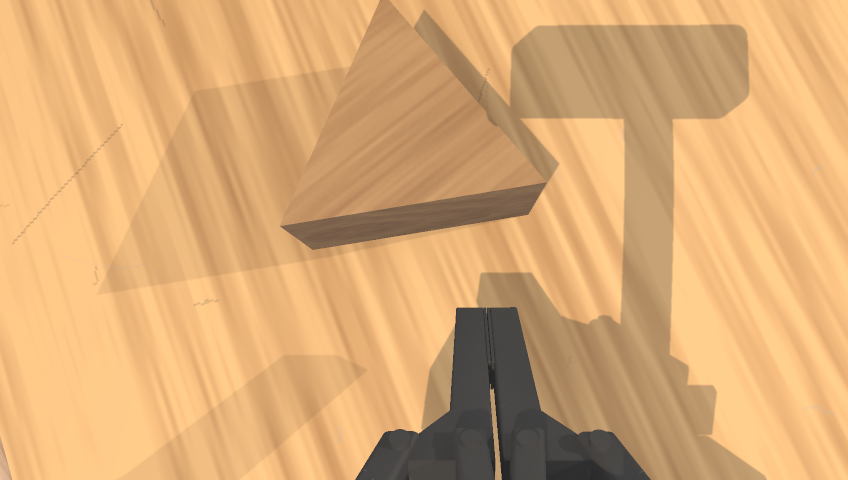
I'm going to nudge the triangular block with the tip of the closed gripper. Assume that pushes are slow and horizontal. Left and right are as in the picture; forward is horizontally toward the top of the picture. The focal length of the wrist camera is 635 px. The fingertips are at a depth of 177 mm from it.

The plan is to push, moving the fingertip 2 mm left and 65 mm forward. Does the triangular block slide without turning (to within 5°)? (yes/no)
no
